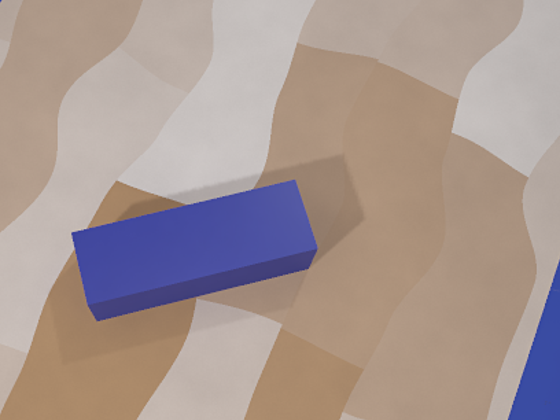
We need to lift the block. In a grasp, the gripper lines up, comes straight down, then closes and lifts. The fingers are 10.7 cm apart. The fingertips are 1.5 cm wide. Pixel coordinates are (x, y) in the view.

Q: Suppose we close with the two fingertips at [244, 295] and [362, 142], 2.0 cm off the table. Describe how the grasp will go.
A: It slips out as the fingers close.
